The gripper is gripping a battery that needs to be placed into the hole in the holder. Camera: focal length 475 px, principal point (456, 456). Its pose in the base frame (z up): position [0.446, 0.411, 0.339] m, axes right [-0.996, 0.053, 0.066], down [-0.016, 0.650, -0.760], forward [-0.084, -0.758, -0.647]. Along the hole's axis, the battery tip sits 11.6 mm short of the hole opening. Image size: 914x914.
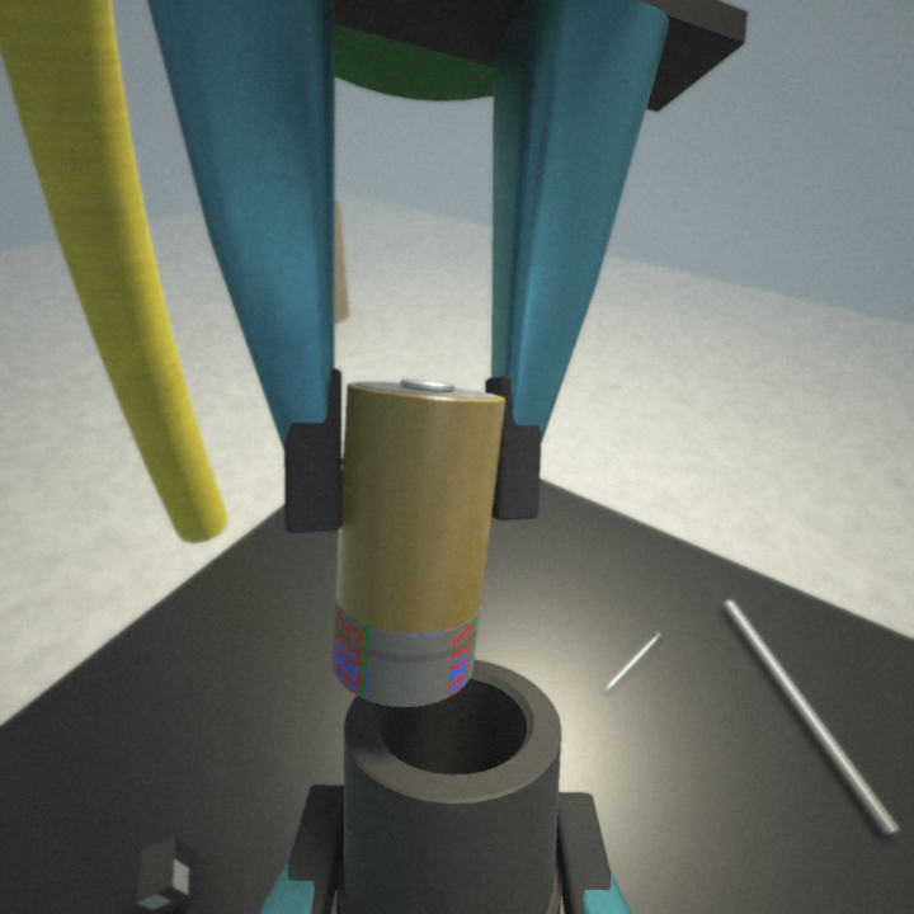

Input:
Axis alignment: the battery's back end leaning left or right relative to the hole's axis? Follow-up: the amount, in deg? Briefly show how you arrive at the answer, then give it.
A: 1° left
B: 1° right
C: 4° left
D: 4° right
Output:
Tip at (403, 658)
50 mm back along its center line: (427, 389)
If it were straight, that would be at (407, 387)
The difference has a component of 20.8 px right
At about 5.9 px/mm, that's 20.8 / 5.9 = 3.5 mm
Its back end leans asin(3.5 / 50) = 4° that way, so its tip points left
Final answer: D
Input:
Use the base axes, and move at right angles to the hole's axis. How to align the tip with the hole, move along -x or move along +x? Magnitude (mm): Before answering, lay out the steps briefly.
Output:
Move right ≈ 9.5 mm, along [-1.00, 0.03, 0.02]
Move farther from the camera ≈ 1.1 mm, along [-0.03, -0.83, -0.56]
x: 9.5 × -1.0 + 1.1 × -0.03 = -9.5 mm
Final answer: 9.5 mm -x
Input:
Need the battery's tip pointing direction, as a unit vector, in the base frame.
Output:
[0.07, 0.48, -0.88]
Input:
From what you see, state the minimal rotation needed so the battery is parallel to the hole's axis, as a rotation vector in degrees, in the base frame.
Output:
[6, 3, 2]
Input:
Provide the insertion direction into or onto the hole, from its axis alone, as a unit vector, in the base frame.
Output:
[0.00, 0.56, -0.83]
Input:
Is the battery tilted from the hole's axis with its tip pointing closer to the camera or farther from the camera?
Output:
Farther
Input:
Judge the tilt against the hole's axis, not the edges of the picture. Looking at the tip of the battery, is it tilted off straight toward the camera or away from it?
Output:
Away
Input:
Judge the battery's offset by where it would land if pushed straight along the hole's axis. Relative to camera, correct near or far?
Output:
Far
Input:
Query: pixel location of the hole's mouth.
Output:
(453, 712)
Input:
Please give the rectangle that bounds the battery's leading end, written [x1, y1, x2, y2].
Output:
[332, 620, 472, 709]
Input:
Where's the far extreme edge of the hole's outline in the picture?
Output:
(450, 671)
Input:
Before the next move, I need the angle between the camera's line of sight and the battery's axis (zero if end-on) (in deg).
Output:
55
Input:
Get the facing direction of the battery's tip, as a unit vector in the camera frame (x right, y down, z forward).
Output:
[-0.10, 0.97, 0.20]
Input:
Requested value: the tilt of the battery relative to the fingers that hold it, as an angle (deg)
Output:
7
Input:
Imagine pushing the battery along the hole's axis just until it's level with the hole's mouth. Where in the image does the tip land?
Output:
(403, 716)
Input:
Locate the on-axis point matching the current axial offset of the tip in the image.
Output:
(454, 655)
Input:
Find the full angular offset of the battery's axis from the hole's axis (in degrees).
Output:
7
